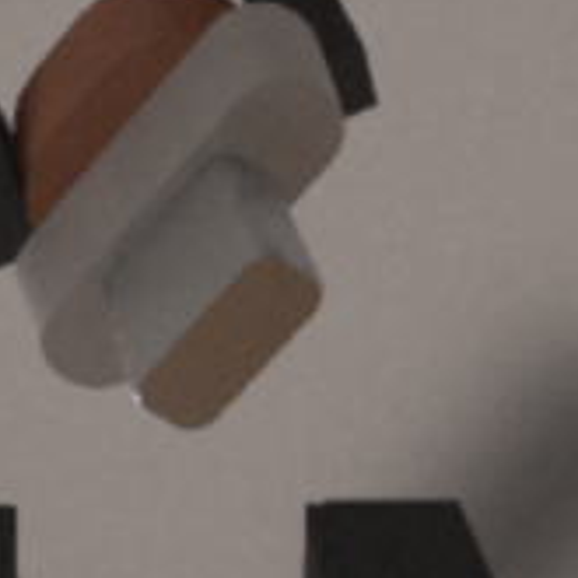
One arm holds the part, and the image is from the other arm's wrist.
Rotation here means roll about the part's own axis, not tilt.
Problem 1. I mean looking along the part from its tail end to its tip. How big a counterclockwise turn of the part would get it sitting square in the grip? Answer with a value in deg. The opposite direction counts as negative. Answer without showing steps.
29

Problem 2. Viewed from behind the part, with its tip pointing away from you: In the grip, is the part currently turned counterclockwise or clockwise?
clockwise

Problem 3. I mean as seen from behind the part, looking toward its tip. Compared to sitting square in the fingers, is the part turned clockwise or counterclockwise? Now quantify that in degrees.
29° clockwise
